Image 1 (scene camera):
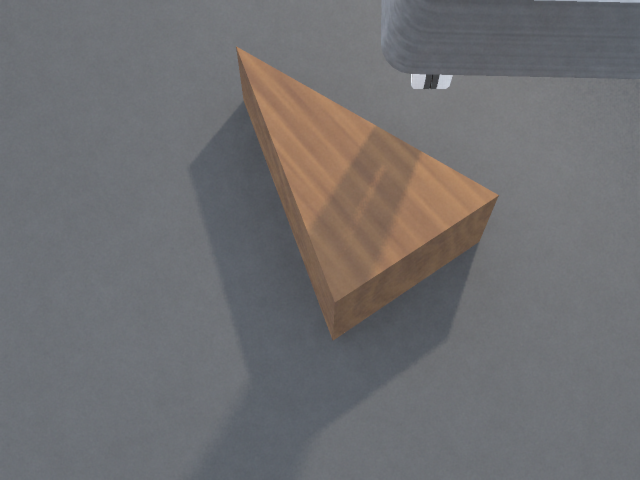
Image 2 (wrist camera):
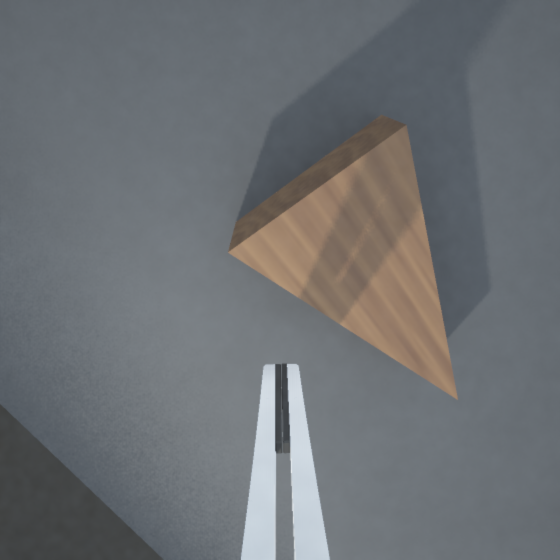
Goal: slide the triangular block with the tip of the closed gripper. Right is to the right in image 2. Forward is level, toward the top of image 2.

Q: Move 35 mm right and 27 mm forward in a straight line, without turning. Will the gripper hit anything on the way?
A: Yes.
